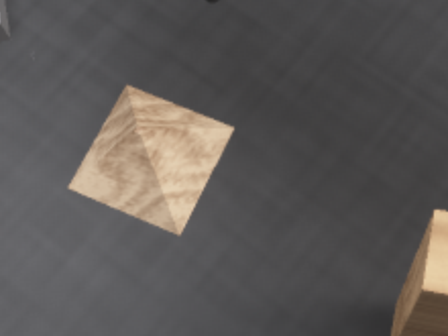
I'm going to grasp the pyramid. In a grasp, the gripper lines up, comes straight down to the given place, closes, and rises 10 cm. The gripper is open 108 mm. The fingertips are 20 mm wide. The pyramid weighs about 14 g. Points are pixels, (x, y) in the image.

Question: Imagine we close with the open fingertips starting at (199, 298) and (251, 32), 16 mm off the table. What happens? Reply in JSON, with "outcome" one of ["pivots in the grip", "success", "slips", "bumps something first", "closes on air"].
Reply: {"outcome": "closes on air"}
